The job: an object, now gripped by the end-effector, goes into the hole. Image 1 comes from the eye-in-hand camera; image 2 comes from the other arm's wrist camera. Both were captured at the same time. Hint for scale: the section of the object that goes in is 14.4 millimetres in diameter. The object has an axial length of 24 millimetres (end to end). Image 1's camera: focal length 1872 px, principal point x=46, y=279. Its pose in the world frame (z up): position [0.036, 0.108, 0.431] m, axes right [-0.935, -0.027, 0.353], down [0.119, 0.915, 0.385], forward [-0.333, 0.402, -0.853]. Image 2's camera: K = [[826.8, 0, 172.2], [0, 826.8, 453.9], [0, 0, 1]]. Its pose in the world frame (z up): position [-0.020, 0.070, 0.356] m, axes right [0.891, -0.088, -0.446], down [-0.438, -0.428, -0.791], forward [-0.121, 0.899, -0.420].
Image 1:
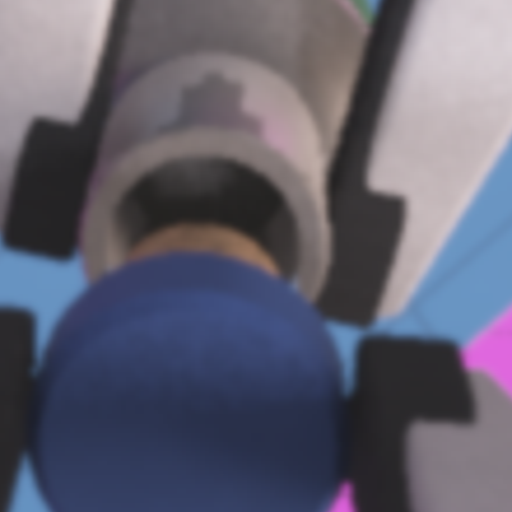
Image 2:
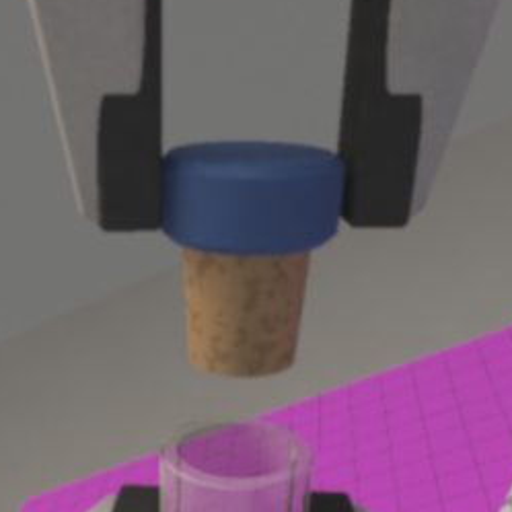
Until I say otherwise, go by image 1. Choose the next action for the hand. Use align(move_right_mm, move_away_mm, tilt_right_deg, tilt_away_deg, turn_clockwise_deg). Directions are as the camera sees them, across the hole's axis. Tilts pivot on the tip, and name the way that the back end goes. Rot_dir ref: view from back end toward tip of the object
align(0.1, -0.1, 0, 0, 0)
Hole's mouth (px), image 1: x=203, y=247
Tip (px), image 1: x=197, y=307
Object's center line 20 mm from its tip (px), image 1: x=188, y=424
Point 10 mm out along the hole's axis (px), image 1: x=199, y=293
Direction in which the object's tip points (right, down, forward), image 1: [0.10, -0.35, 0.93]
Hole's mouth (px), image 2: x=236, y=448
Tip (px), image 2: x=241, y=356
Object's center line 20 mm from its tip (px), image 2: x=249, y=187
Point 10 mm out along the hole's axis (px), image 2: x=240, y=377
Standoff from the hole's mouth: 13 mm
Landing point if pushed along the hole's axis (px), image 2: x=237, y=448
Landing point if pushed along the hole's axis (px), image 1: x=201, y=249
